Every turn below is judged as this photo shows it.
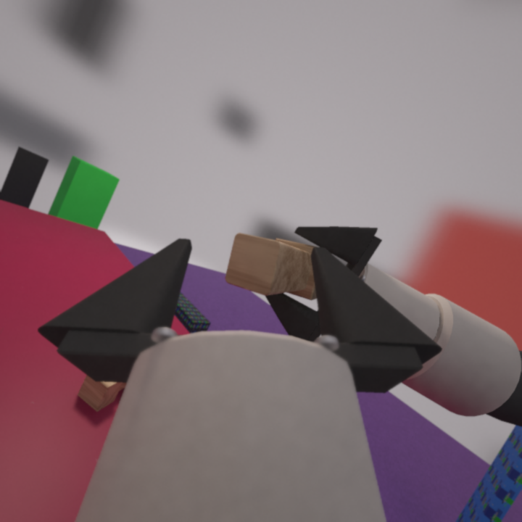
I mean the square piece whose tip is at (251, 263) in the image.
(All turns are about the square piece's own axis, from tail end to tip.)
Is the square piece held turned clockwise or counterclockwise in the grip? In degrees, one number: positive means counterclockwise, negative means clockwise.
17.2

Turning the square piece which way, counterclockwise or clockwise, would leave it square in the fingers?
clockwise
